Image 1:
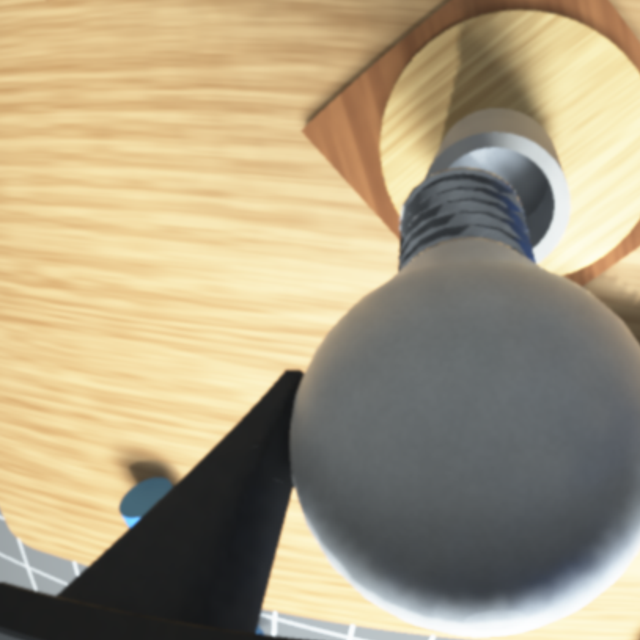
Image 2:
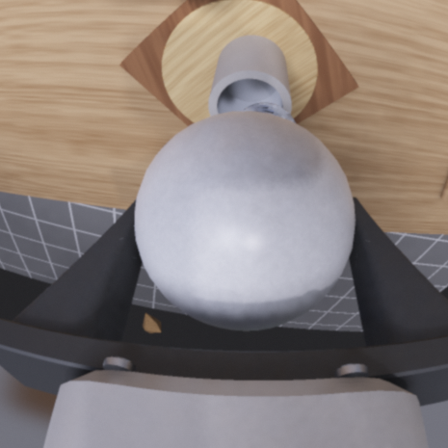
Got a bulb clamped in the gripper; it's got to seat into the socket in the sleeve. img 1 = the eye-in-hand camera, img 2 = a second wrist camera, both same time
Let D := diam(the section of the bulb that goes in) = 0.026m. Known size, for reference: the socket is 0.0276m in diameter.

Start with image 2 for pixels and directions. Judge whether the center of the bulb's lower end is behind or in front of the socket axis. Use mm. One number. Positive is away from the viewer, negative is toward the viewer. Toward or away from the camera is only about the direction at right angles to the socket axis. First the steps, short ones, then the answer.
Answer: Image 2: leading end at x=265, y=132, socket at x=249, y=107
Image 1: leading end at x=462, y=218, socket at x=494, y=206
Let g be the gap along the axis, d the offset away from image 2's camera, and s the offset to the right in image 2
s ≈ 6.3 mm
In image 2 it looks 9.5 mm out along the axis: 0.55 g + 0.84 d - 0.03 s = 9.5
In image 1 it looks 2.9 mm out along the axis: 0.29 g - 0.96 d + 0.05 s = 2.9
Solving: g = 14.9 mm, d = 1.8 mm
Final answer: 1.8

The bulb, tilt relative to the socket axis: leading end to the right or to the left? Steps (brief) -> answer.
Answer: Leading end at x=265, y=132
50 mm back along its center line: x=248, y=204
If it were straight, that would be at x=266, y=240
The difference has a component of 18.5 px to the left
At about 3.68 px/mm, that's 18.5 / 3.68 = 5.0 mm
Its rear end leans asin(5.0 / 50) = 6° that way, so its leading end points to the right
Final answer: right

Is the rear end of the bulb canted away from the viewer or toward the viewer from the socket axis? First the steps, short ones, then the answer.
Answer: Leading end at x=265, y=132
50 mm back along its center line: x=248, y=204
If it were straight, that would be at x=266, y=240
The difference has a component of 30.0 px toward the viewer
At about 2.26 px/mm, that's 30.0 / 2.26 = 13.3 mm
Its rear end leans asin(13.3 / 50) = 15° that way, so its leading end points away from the viewer
Final answer: toward
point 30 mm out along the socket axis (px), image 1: x=491, y=253
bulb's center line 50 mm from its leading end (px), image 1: x=476, y=405
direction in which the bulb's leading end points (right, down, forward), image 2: [0.10, -0.46, 0.88]
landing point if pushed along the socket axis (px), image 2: x=265, y=111
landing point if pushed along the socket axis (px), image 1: x=467, y=198

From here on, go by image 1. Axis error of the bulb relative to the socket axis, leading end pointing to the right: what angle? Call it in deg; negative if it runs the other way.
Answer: -8
